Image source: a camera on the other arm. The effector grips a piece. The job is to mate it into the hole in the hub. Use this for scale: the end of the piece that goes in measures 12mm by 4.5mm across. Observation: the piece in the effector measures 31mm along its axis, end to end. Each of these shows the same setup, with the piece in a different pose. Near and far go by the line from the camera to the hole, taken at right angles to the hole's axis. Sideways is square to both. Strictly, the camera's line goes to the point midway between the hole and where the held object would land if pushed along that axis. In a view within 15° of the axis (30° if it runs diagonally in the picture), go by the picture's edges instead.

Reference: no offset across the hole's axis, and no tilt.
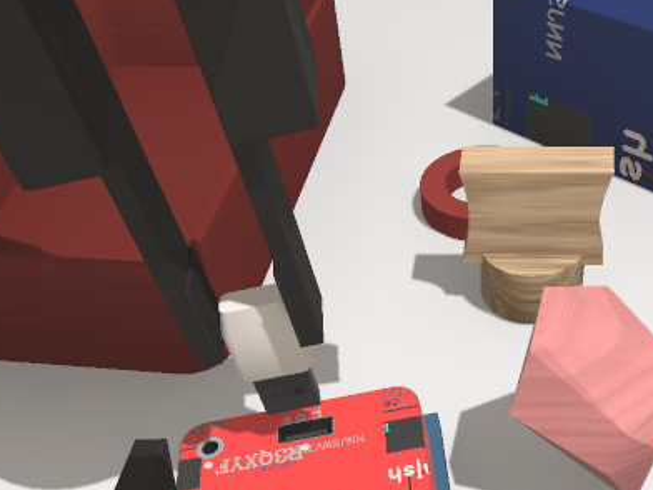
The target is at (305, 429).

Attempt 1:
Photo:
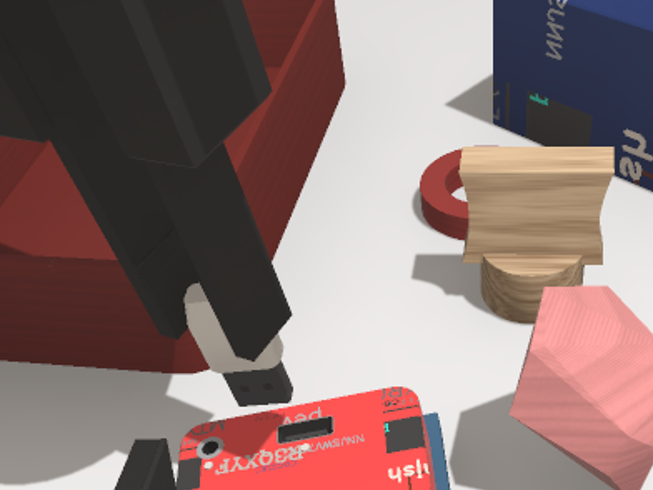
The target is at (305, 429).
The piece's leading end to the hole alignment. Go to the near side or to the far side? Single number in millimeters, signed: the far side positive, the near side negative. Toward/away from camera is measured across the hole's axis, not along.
-2.3
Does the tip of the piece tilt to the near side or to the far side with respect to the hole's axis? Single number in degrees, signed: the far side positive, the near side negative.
-1
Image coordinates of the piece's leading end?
(266, 397)
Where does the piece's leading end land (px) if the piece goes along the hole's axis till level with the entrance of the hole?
(281, 432)

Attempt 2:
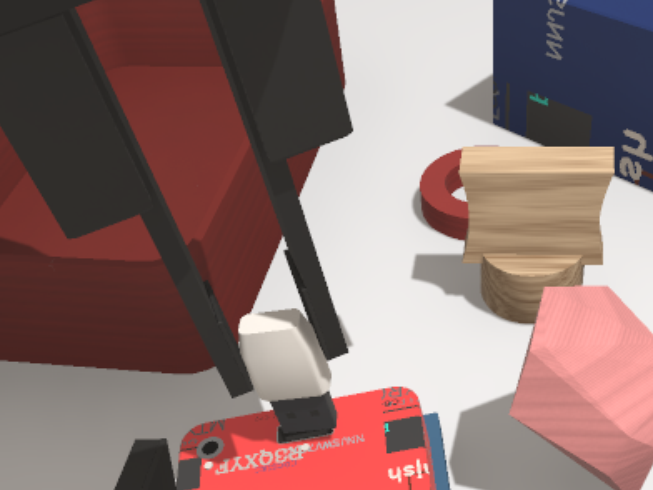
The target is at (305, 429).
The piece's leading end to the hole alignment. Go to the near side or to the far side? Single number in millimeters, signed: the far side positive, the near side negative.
3.6
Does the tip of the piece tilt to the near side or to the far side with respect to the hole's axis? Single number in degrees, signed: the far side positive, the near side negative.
0
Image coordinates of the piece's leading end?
(310, 423)
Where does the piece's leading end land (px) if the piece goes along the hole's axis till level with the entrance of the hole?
(316, 437)

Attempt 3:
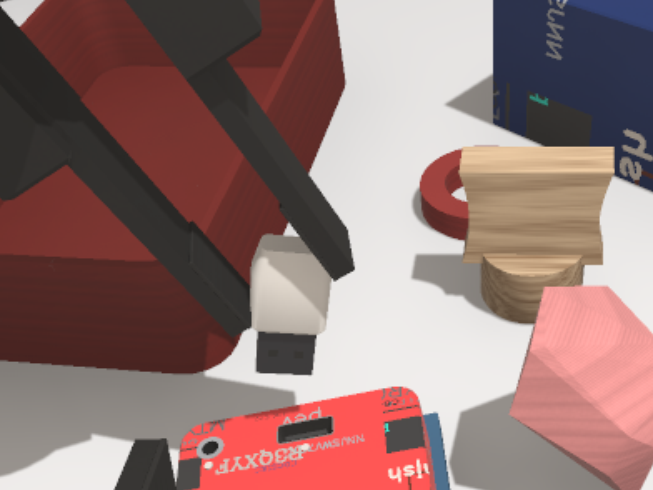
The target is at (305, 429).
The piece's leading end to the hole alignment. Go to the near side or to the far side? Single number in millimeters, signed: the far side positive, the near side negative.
-3.5
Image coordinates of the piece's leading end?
(284, 368)
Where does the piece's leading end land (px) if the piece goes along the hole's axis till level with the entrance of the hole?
(304, 418)

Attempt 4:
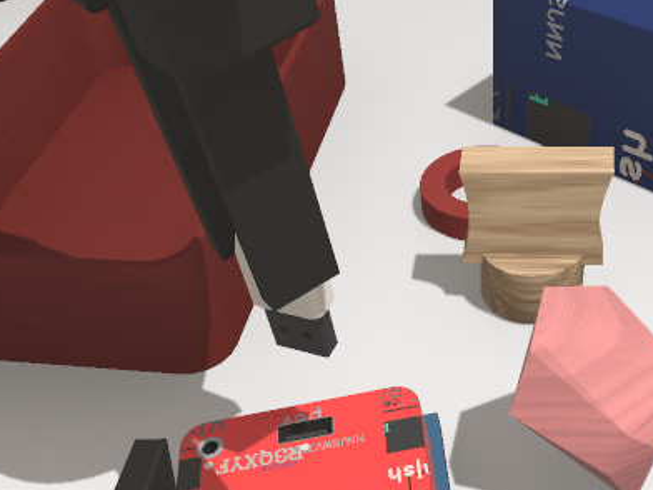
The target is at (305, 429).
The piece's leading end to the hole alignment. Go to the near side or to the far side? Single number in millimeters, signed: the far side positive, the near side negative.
4.9
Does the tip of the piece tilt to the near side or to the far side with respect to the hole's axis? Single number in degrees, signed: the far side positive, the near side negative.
4
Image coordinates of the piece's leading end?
(307, 344)
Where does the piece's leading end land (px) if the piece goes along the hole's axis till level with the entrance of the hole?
(340, 433)

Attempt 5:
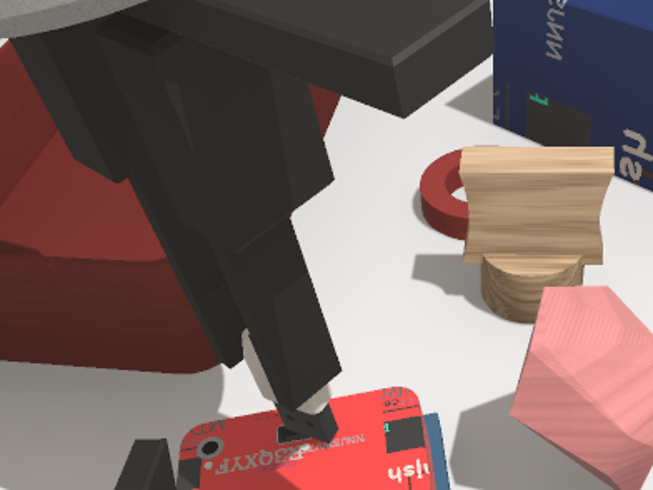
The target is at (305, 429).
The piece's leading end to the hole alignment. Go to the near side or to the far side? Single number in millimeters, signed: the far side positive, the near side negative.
3.2
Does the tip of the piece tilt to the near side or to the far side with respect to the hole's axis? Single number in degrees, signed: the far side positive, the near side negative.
3
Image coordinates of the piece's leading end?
(312, 429)
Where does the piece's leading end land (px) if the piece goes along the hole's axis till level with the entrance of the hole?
(315, 436)

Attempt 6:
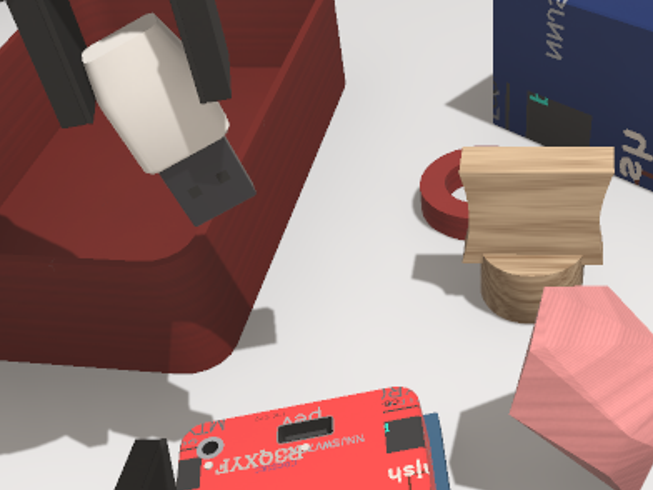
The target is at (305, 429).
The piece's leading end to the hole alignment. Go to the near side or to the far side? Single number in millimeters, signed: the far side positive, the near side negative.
3.0
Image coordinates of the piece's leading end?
(224, 205)
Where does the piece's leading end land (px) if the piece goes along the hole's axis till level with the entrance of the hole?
(317, 435)
